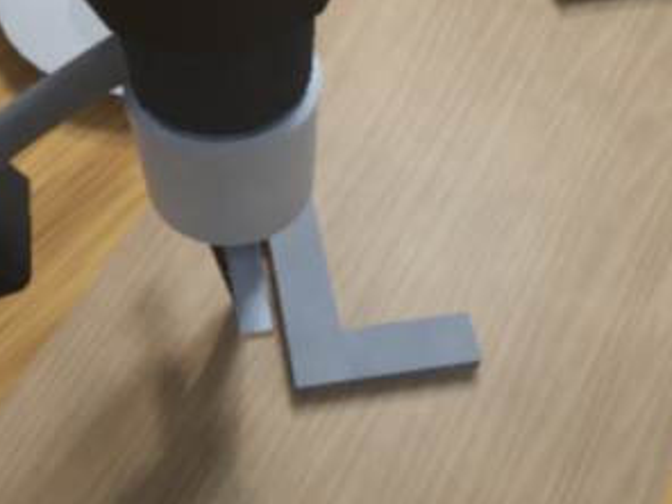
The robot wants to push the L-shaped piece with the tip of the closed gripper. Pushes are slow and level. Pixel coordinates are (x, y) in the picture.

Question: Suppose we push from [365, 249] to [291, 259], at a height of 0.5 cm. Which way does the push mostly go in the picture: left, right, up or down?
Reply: left

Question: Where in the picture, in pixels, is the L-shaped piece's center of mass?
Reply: [343, 312]

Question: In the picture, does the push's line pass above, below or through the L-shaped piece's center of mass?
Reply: Above it

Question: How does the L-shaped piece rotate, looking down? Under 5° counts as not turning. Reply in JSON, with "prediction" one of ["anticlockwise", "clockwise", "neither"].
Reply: {"prediction": "anticlockwise"}
